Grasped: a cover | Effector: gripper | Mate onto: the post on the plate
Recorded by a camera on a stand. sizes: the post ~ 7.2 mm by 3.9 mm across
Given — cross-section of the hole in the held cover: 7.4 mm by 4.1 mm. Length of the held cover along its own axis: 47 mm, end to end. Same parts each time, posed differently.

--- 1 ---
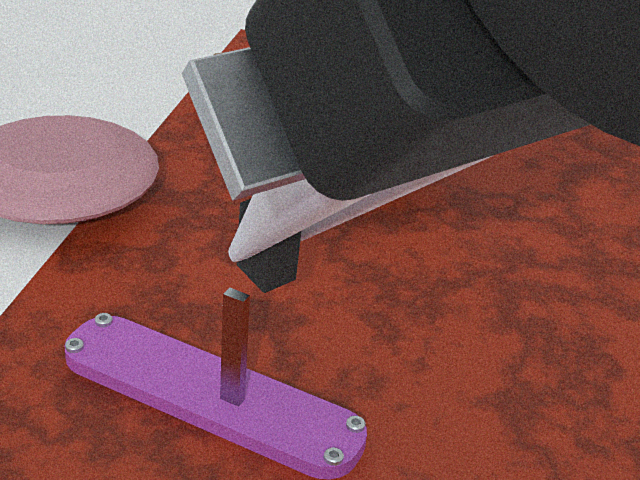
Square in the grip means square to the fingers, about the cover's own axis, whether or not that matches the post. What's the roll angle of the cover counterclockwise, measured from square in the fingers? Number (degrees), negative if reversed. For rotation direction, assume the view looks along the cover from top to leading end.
+5

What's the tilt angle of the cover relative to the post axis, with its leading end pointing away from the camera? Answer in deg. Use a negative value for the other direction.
+6

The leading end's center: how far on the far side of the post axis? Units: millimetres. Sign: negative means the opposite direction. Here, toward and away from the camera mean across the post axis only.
+9

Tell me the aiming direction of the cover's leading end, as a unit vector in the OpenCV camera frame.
[-0.10, 0.76, 0.64]

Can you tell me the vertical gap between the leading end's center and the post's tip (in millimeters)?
2 mm

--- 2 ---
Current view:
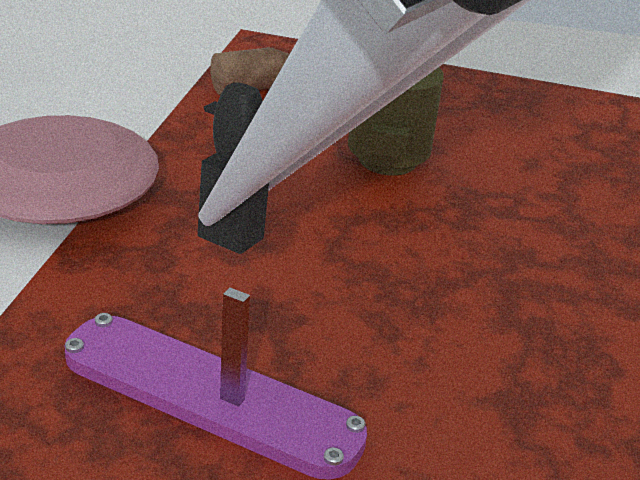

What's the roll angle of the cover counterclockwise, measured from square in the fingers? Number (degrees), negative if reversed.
+6

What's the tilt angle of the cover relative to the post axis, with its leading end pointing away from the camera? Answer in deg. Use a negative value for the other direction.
-4

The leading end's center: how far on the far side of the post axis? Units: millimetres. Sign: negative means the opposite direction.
+1

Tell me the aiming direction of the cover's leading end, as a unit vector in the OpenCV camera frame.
[-0.11, 0.86, 0.50]

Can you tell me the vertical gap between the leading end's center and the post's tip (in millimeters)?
20 mm

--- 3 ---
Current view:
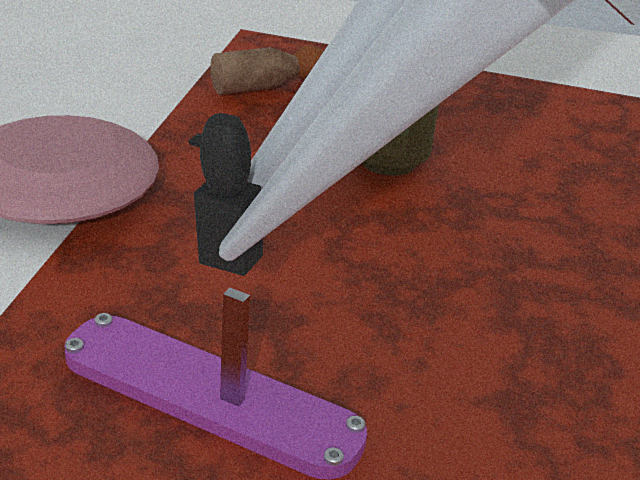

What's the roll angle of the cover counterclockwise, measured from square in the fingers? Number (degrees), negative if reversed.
-27

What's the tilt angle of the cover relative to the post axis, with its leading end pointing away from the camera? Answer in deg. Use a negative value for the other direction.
-1

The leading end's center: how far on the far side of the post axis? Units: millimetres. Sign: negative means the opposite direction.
+4

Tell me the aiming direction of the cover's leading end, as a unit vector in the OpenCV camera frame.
[-0.01, 0.83, 0.55]

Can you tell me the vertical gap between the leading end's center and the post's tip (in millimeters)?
10 mm

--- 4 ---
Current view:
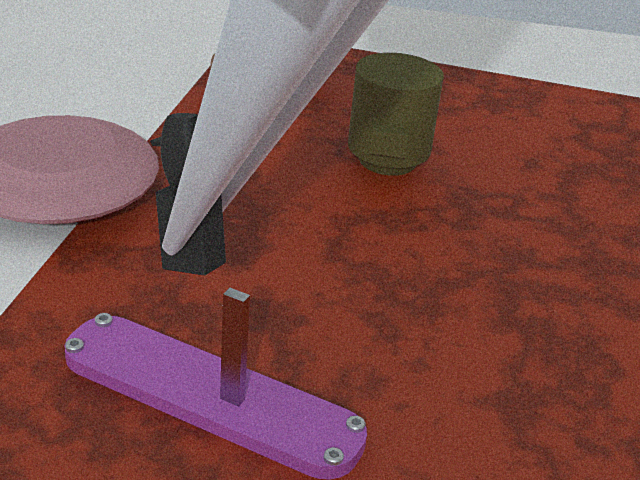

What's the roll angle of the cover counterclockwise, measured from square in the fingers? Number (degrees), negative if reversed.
+1

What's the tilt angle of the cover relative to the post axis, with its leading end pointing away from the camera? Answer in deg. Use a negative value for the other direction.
-16

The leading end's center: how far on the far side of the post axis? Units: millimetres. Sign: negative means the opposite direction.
+8

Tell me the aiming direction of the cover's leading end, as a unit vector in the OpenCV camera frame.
[0.03, 0.95, 0.32]

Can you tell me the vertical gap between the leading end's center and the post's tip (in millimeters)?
5 mm

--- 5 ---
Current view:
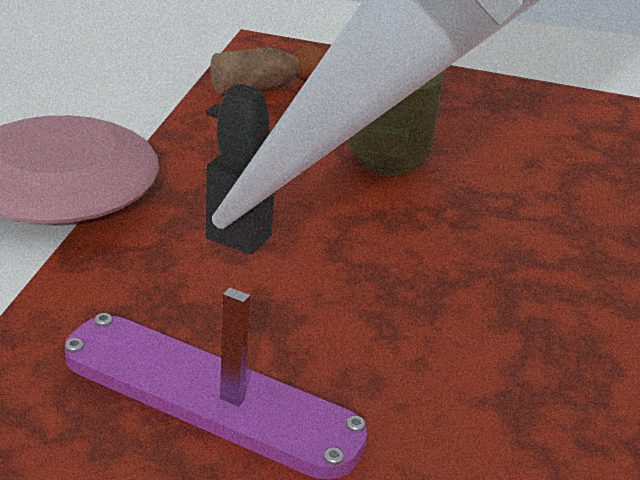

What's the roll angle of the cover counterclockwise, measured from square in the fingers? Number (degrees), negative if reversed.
0

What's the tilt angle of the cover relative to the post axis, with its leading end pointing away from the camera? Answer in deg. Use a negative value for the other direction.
0

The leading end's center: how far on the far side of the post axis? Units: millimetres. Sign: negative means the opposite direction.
0

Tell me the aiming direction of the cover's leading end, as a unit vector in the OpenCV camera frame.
[-0.08, 0.82, 0.56]

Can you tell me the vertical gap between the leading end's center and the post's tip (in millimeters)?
21 mm

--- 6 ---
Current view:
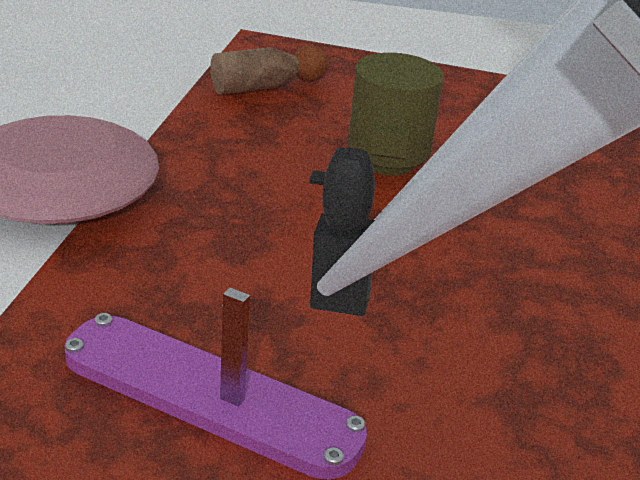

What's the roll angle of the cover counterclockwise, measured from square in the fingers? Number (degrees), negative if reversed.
+16

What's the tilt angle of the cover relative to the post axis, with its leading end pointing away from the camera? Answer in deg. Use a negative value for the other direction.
-3

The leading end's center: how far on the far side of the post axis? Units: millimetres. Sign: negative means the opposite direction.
-14

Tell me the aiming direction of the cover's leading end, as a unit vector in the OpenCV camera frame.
[-0.05, 0.86, 0.51]

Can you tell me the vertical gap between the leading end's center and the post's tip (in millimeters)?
11 mm

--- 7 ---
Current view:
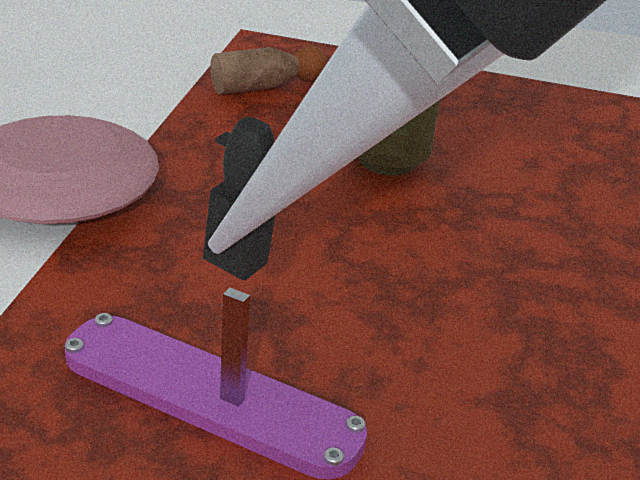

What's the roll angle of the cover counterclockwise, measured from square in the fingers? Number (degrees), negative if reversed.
0

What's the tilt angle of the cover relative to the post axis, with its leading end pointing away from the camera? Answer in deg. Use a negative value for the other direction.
+2

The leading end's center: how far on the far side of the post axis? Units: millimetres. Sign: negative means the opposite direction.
+1

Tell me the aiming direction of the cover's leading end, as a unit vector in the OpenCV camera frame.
[-0.16, 0.80, 0.58]

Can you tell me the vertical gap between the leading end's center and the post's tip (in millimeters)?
12 mm

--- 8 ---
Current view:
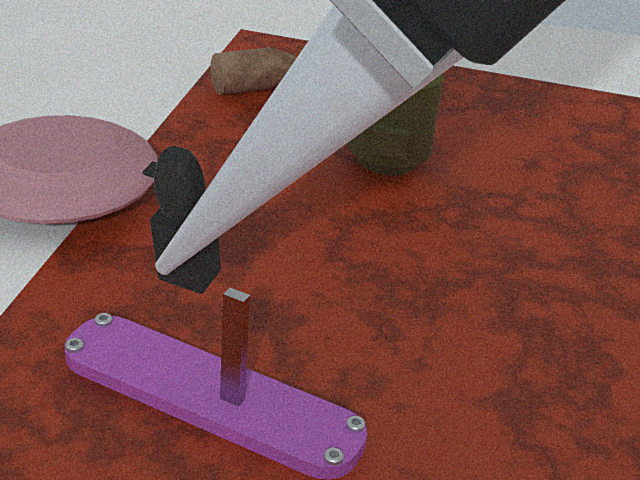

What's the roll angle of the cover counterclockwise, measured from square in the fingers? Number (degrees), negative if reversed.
0

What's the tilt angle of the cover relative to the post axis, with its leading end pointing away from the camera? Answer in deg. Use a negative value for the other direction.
+9

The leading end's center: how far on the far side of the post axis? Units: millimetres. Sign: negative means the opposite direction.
+8

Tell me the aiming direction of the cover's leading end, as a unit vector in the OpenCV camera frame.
[-0.01, 0.73, 0.69]

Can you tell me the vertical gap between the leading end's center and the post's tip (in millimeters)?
1 mm
